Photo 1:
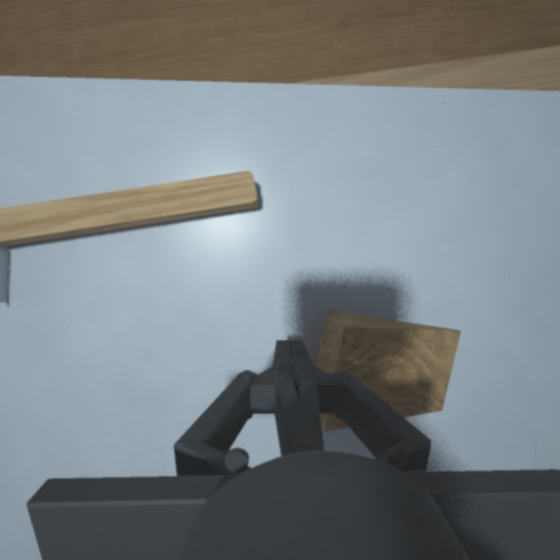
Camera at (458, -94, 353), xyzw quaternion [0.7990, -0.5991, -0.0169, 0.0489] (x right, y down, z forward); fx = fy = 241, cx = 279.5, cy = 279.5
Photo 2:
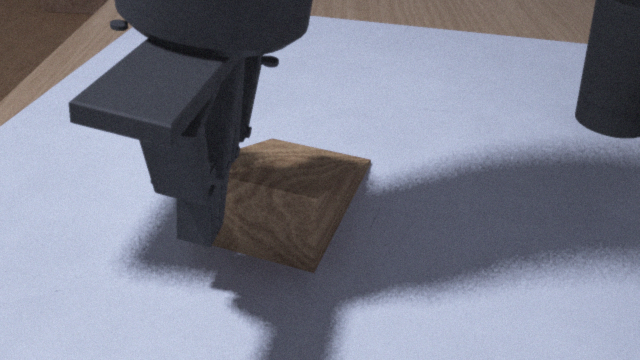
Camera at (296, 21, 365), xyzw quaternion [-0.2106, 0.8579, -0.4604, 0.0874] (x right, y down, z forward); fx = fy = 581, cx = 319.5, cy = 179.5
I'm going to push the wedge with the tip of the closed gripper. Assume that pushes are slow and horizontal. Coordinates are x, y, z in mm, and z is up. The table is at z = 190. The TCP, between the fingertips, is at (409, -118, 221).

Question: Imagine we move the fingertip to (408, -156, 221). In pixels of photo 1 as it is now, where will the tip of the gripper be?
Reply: (351, 370)

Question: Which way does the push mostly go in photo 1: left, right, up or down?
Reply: right

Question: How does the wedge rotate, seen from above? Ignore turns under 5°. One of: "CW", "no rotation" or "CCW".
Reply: no rotation

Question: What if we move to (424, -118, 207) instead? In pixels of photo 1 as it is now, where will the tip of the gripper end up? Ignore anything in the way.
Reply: (294, 320)
